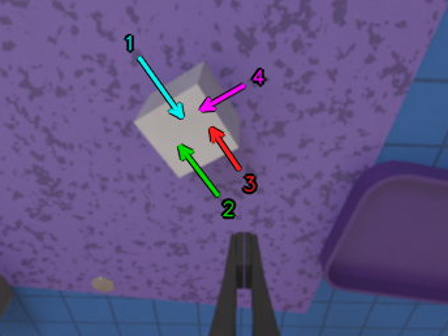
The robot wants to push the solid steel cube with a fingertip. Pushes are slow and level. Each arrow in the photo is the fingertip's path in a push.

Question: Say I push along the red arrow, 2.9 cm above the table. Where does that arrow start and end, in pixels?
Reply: From [238, 168] to [211, 129]

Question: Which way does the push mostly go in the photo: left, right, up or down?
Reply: up

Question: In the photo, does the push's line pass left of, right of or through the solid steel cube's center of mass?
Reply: Right of it

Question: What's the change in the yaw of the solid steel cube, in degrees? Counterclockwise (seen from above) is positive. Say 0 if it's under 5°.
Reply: 13
